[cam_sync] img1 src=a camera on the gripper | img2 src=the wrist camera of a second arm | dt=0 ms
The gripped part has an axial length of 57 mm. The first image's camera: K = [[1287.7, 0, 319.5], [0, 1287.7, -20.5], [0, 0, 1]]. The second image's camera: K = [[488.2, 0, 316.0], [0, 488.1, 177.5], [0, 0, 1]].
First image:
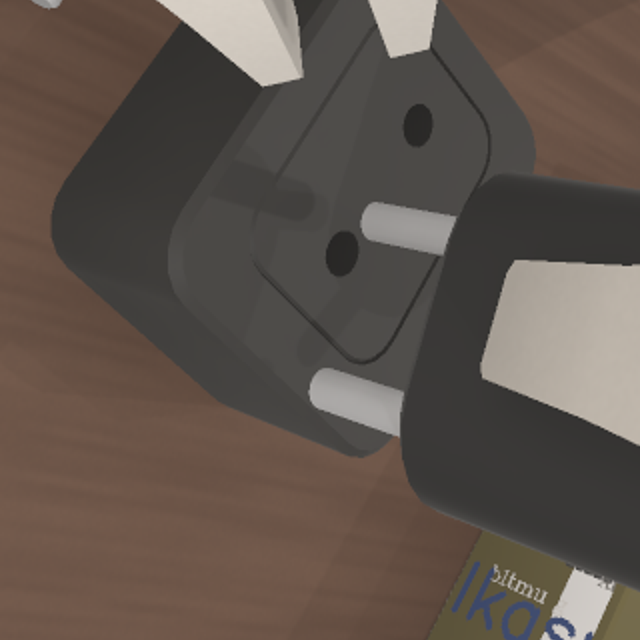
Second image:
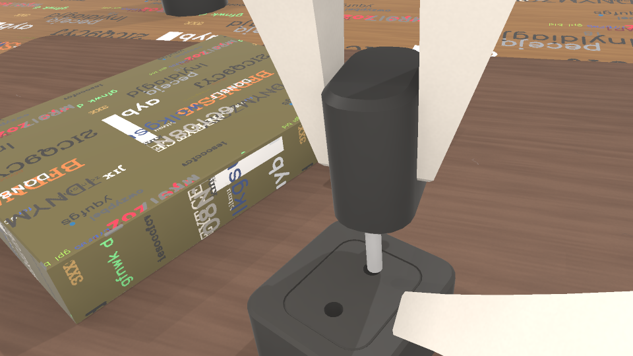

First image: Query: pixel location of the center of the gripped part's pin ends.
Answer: [346, 302]
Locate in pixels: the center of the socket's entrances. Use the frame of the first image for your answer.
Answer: [381, 187]
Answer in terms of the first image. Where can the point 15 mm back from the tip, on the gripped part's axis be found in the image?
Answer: [449, 329]
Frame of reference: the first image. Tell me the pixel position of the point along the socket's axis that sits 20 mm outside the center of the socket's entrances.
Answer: [513, 212]
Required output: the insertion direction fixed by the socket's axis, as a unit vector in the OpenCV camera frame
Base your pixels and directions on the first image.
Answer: [-0.68, -0.02, 0.73]
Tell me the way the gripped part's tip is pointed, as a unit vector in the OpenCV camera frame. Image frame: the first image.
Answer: [-0.70, -0.01, 0.71]
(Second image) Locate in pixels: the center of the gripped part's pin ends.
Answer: [383, 246]
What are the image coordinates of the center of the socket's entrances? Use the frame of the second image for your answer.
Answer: [353, 288]
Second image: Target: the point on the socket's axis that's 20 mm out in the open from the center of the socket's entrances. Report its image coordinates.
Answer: [350, 237]
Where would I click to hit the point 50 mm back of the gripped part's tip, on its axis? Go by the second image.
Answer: [378, 97]
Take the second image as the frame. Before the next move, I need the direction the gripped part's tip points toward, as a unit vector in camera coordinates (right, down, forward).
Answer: [0.11, 0.81, 0.58]
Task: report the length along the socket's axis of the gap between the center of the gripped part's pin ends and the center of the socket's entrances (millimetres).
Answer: 5 mm
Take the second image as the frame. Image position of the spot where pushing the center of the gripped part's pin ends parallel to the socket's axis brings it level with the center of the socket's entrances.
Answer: [383, 258]
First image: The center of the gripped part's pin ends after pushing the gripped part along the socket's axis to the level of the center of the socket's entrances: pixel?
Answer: [315, 293]
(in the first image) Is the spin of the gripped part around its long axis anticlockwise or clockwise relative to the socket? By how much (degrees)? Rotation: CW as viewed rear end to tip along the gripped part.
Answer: anticlockwise, 18 degrees
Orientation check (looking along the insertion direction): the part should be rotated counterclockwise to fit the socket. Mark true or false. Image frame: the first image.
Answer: False
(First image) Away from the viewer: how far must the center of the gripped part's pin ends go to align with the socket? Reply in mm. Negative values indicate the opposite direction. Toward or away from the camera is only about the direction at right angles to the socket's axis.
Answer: +7
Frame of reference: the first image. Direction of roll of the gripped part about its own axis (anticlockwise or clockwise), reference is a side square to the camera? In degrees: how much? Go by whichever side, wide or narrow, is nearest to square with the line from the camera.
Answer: clockwise, 5 degrees
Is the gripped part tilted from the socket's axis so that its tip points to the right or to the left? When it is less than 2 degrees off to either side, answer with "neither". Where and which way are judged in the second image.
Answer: neither
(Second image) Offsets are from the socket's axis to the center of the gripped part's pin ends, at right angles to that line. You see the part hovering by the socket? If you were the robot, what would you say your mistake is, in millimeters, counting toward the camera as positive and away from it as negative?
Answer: -12 mm
